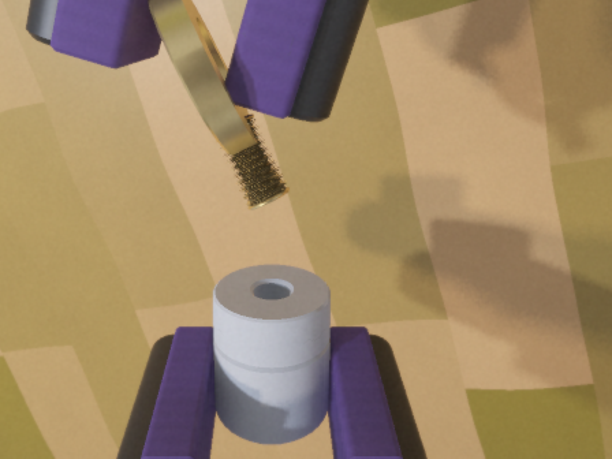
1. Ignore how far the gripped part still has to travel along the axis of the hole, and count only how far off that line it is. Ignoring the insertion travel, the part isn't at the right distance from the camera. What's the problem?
It's too close to the camera.
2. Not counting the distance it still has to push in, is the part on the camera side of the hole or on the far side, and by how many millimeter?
On the camera side, 26 mm.
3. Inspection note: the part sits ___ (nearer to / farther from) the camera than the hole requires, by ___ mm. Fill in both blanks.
Nearer to, 26 mm
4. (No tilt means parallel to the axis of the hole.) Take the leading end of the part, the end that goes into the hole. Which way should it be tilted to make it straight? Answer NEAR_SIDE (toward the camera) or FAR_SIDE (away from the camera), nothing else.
FAR_SIDE
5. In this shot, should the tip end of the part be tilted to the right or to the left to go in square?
It should be tilted to the left.
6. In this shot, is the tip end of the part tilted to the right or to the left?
It's tilted to the right.
